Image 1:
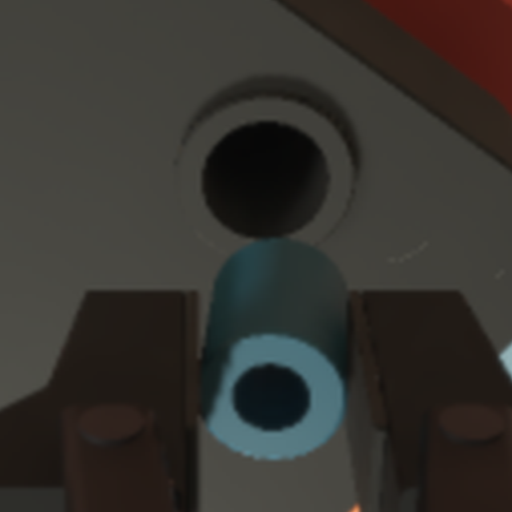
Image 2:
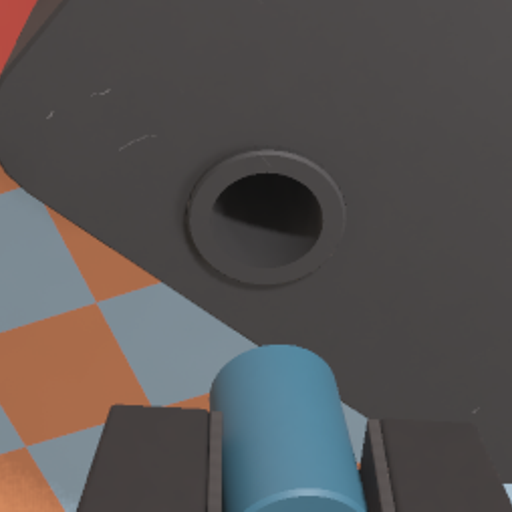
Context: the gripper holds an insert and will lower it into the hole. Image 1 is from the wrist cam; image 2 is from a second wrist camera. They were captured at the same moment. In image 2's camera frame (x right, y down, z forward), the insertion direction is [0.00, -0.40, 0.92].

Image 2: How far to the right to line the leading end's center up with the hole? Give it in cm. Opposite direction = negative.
0.0
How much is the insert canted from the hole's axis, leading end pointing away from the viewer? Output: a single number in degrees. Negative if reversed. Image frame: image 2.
-1
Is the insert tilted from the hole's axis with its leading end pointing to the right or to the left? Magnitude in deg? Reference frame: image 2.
Left, 5°
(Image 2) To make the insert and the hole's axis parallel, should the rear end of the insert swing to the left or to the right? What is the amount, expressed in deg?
Left, 5°
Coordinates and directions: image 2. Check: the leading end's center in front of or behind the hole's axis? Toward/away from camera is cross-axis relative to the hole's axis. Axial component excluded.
Behind
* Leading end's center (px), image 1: [280, 299]
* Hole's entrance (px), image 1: [265, 181]
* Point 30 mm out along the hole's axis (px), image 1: [278, 313]
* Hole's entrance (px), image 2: [266, 221]
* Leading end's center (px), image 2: [272, 395]
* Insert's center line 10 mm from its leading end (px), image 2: [287, 477]
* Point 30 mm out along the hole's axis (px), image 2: [275, 398]
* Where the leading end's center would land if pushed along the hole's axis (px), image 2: [264, 226]
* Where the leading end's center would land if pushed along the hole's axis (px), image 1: [267, 175]
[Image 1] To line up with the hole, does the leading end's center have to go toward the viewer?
No
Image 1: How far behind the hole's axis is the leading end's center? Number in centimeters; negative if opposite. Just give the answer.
-0.1
